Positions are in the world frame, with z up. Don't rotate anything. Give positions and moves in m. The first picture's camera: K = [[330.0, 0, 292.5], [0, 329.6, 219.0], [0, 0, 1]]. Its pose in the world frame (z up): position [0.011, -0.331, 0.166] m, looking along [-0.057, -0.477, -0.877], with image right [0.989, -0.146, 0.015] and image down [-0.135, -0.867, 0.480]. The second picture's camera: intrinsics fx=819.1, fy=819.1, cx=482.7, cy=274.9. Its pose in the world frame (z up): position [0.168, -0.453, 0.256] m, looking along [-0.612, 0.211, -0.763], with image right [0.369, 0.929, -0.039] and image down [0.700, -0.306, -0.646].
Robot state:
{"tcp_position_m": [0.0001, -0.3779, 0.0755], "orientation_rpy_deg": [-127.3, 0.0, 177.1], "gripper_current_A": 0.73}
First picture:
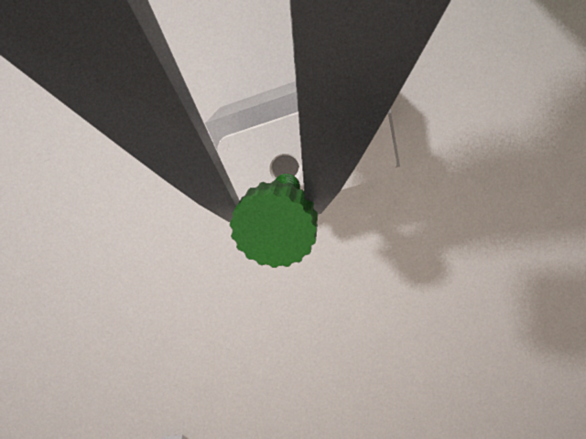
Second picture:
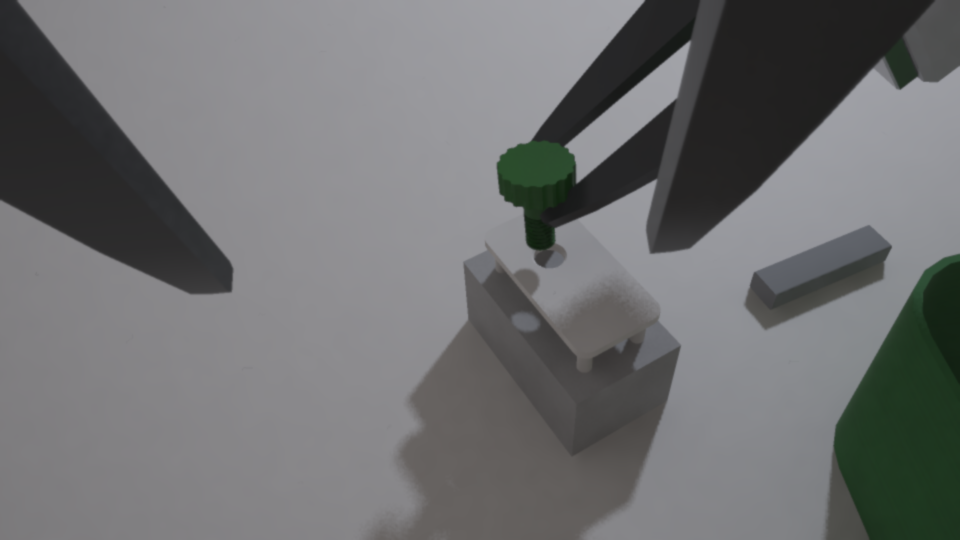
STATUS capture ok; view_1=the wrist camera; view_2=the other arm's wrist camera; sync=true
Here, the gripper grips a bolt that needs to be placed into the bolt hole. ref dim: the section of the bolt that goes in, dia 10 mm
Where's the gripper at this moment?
[0.0001, -0.3779, 0.0755]

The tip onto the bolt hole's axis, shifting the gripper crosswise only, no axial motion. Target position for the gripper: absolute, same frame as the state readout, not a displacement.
[0.0000, -0.3746, 0.0755]
